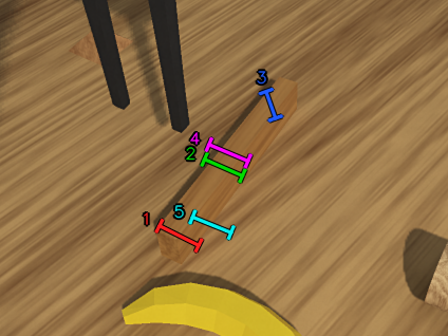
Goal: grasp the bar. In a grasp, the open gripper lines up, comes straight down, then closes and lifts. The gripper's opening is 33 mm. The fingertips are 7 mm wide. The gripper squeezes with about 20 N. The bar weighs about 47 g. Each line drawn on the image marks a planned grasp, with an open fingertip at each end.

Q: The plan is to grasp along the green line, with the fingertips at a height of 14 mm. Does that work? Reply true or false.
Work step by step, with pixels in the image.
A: Open fingertips: (204, 159) and (242, 175)
Way in: clear.
The fingers overlap it by 14 mm from their tips.
Width at the pads: 15 mm
Once gripped, the pads press on it head-on.
Weight: about 47 g
Center of mass: (234, 162), 9 mm horizontally from the middle of where it's gripped
The pads can hold that.
Answer: true
